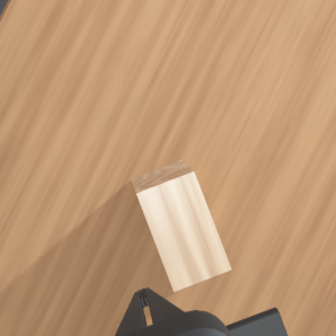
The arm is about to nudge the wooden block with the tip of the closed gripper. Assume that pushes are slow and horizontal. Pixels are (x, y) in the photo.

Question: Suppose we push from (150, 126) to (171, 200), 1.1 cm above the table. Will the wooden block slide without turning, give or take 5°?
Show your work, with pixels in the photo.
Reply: In the photo, it goes mostly down.
The center of mass is at (178, 222). Projected to the push's height, it's at (176, 217).
The push's line passes through the center of mass.
Pushing down, through the center of mass, slides it with almost no turn.
Answer: Yes.
